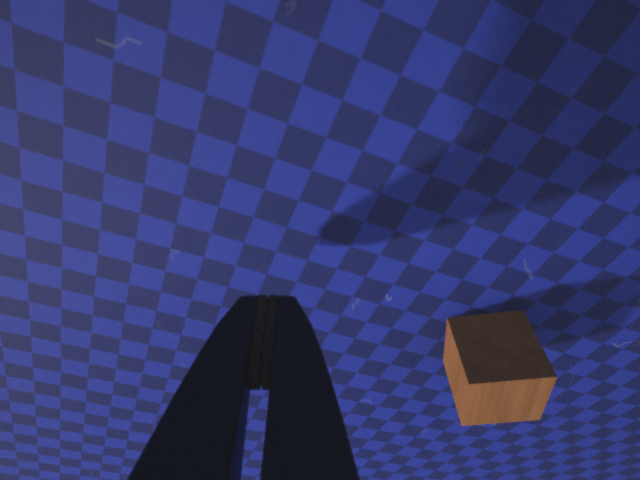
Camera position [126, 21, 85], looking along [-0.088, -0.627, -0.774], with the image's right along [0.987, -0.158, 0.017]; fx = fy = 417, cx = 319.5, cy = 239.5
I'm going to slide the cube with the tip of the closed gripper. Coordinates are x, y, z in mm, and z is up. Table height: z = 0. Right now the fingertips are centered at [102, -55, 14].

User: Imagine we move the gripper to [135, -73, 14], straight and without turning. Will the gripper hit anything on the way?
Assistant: No

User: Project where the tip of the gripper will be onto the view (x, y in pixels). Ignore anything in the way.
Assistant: [403, 332]
